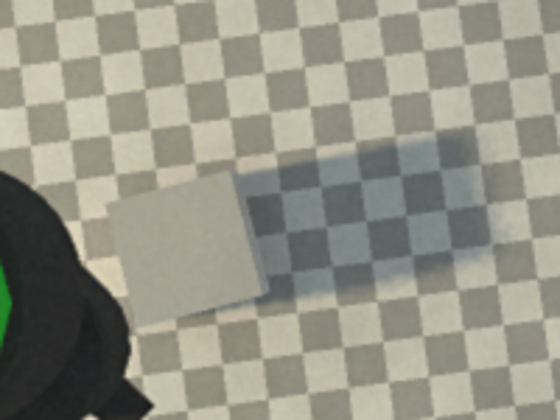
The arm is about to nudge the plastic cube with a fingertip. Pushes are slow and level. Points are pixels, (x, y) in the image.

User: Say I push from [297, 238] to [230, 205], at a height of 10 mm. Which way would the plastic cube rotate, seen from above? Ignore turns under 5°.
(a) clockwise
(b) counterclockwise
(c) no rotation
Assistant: b
